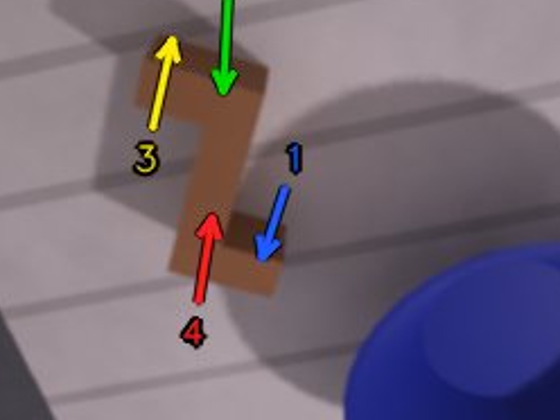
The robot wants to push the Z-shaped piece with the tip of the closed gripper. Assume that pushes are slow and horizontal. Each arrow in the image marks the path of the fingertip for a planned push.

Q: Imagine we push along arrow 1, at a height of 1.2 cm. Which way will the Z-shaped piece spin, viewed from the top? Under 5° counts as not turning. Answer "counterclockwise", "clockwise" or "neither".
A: clockwise
